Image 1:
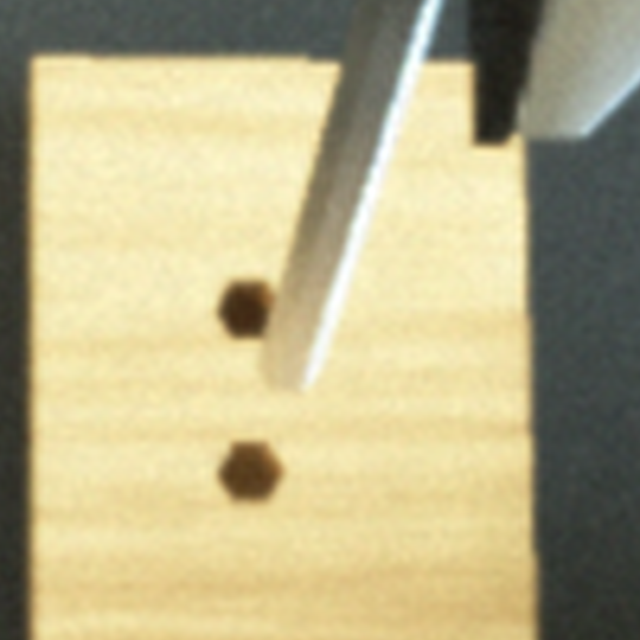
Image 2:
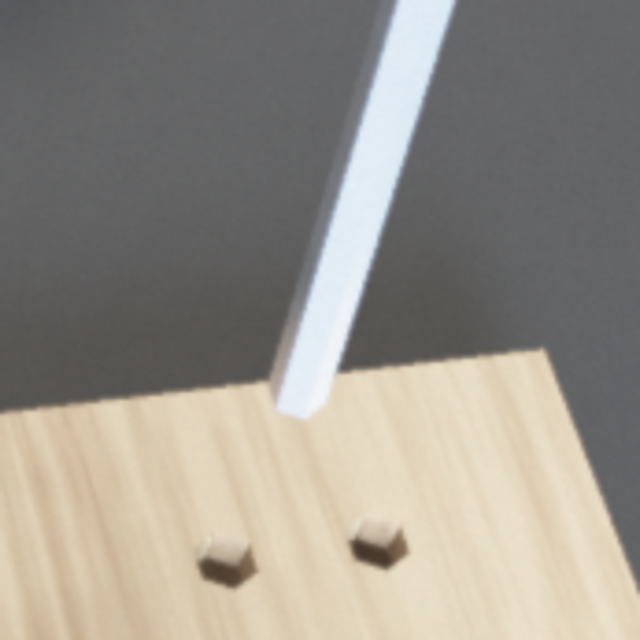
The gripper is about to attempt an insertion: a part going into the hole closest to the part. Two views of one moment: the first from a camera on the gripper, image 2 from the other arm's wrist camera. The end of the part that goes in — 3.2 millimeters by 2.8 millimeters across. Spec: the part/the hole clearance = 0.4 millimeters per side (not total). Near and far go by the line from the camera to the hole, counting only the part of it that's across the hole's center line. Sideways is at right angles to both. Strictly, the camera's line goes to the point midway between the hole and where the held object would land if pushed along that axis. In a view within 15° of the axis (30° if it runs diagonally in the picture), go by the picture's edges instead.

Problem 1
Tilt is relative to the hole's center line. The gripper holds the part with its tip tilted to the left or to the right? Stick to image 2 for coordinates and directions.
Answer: The tip is tilted to the right.
